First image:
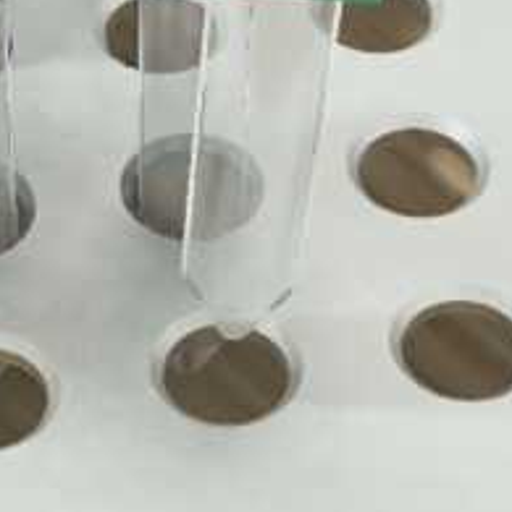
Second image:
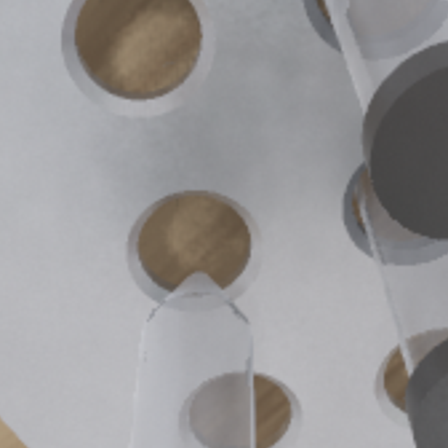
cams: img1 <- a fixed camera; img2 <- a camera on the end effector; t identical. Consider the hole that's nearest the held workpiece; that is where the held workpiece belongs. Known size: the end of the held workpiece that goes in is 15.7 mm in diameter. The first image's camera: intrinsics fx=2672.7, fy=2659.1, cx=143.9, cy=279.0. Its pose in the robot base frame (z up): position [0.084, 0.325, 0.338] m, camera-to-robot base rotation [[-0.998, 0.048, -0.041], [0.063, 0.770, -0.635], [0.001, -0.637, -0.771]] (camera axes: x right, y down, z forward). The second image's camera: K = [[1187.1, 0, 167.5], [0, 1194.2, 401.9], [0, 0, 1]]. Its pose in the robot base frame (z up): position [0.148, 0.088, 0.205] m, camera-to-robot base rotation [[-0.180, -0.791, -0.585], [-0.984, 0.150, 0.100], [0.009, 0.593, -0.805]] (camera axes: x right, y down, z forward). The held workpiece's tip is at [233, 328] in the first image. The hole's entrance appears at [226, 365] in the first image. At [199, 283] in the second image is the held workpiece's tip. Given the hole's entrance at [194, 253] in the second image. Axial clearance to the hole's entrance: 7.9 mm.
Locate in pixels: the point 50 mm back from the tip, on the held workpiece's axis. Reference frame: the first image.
[262, 93]
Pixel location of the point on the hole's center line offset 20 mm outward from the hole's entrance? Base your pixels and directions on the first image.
[230, 274]
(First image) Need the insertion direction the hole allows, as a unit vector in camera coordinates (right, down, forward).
[0.00, 0.64, 0.77]
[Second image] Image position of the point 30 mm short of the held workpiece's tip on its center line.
[193, 411]
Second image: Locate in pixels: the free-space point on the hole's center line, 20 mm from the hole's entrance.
[198, 323]
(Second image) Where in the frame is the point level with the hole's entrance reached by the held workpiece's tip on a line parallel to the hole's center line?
[197, 257]
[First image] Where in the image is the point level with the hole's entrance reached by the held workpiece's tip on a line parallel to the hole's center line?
[231, 363]
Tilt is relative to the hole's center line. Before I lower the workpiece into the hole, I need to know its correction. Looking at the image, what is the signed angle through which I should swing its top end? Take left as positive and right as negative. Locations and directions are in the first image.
3°
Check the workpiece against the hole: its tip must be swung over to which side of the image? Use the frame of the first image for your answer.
Right
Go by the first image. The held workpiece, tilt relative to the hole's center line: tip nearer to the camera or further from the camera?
Further
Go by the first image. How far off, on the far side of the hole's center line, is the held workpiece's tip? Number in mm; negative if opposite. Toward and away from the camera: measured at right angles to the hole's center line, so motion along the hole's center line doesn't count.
0.4
